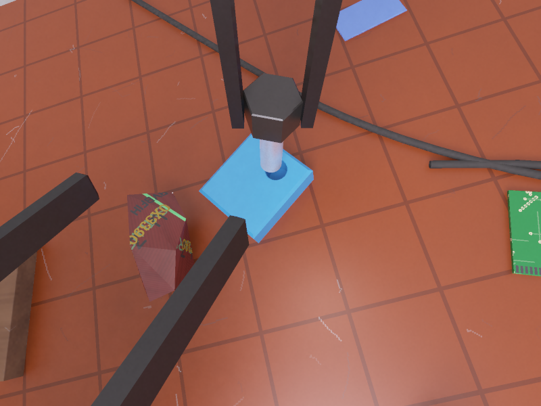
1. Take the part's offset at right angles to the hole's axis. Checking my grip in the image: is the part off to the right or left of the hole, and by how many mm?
Left, 1 mm
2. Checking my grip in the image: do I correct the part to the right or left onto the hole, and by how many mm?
Right, 1 mm
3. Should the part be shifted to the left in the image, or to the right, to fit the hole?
It should be shifted to the right.
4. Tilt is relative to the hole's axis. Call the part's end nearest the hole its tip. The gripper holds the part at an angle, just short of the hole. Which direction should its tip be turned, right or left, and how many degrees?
Right, 11 degrees
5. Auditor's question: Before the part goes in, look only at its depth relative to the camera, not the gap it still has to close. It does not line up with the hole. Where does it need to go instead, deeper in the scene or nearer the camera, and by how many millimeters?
Nearer the camera, 3 mm
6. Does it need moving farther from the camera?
No.
